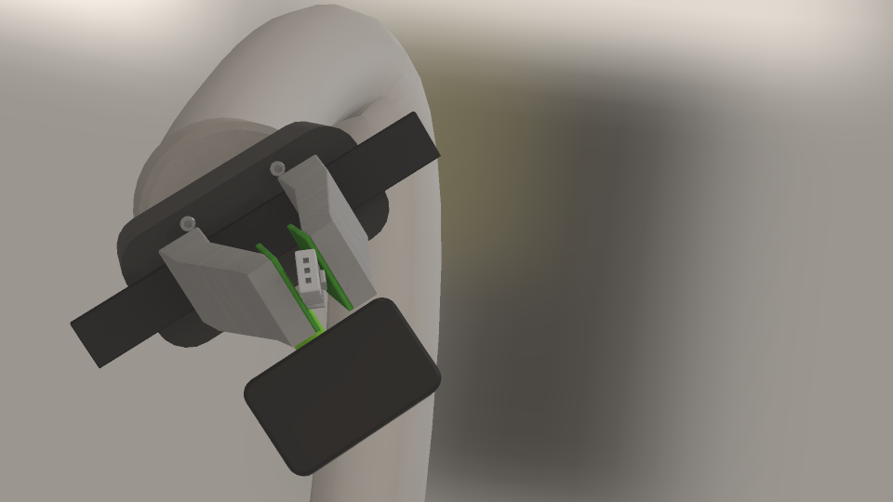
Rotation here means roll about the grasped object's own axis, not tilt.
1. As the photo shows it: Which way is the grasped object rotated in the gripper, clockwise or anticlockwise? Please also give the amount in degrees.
25° clockwise
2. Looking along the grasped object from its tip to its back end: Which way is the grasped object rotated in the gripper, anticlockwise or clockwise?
Clockwise
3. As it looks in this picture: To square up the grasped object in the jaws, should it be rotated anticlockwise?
Yes
